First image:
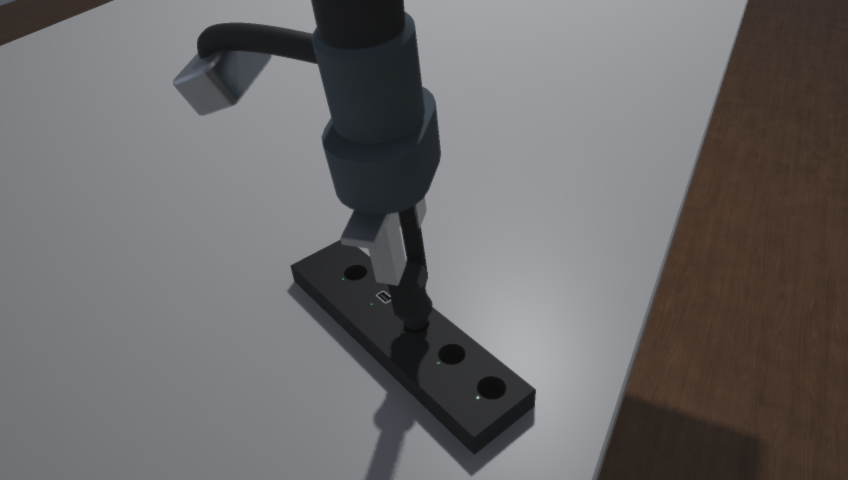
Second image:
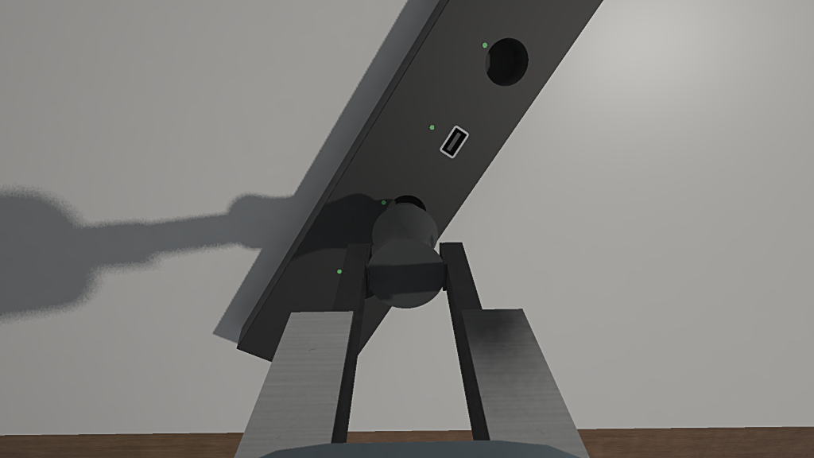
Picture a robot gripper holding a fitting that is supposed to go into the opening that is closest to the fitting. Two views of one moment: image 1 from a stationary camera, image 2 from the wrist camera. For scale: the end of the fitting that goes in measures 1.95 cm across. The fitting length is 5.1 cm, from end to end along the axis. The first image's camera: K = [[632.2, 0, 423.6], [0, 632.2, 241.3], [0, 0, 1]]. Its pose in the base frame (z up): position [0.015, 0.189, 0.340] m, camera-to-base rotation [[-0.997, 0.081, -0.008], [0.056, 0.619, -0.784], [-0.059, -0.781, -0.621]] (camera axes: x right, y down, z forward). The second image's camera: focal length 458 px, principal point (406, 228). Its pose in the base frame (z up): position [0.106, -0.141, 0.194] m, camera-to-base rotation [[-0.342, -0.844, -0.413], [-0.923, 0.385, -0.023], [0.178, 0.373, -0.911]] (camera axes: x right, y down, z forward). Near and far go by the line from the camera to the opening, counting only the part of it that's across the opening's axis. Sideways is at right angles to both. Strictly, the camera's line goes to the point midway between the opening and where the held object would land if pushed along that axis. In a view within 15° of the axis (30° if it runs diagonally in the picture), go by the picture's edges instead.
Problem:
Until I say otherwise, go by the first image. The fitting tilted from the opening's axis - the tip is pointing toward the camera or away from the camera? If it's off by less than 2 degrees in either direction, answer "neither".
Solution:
Away
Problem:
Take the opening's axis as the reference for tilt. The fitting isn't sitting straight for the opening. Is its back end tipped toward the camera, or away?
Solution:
Toward
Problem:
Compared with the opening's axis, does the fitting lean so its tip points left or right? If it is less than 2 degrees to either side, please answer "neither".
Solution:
Right
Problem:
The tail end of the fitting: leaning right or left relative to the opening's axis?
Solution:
Left
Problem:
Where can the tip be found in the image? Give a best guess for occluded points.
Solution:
(415, 319)
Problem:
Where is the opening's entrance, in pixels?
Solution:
(416, 324)
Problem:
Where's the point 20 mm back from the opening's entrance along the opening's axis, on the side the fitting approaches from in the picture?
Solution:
(414, 305)
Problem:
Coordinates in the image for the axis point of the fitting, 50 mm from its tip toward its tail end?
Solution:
(408, 277)
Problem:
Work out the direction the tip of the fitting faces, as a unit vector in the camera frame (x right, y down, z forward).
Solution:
[0.10, 0.67, 0.74]
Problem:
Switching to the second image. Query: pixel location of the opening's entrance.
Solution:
(406, 215)
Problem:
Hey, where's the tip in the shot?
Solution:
(404, 221)
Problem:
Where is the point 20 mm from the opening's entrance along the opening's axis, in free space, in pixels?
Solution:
(414, 230)
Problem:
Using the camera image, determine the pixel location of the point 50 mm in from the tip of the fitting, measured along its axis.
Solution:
(406, 273)
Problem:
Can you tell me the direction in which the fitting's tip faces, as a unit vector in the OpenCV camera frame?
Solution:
[-0.01, -0.39, 0.92]
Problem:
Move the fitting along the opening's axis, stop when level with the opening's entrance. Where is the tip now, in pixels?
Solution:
(402, 216)
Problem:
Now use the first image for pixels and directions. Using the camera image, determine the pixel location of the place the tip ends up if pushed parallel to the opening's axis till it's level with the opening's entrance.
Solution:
(416, 326)
